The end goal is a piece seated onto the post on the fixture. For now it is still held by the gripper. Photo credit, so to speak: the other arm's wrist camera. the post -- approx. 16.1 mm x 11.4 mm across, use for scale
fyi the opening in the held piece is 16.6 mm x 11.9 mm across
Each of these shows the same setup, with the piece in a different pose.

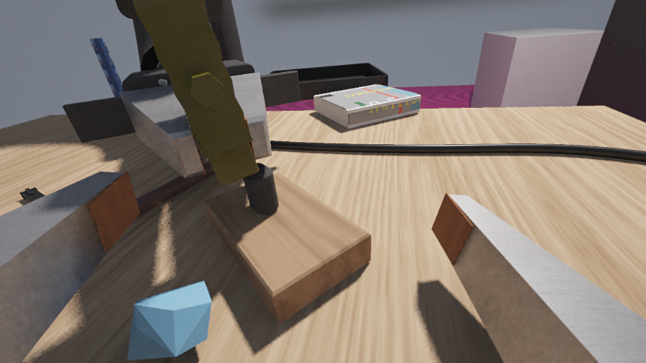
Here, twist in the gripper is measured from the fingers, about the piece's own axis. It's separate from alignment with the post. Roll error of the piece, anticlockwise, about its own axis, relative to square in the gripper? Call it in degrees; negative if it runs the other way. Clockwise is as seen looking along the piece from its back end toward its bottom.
1

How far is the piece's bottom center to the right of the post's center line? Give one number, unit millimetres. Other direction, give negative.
-8

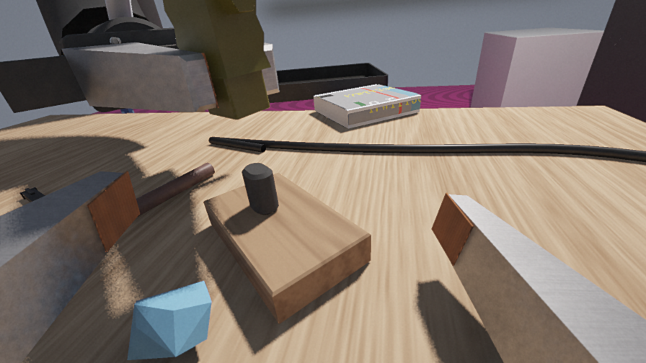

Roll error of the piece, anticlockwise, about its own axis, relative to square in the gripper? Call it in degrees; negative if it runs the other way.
5

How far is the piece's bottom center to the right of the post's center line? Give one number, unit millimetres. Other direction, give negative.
-2

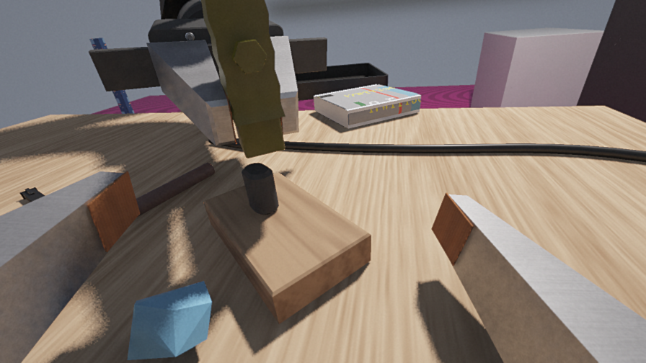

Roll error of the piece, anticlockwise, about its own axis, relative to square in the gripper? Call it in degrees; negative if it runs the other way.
0

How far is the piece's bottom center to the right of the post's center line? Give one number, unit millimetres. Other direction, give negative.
4
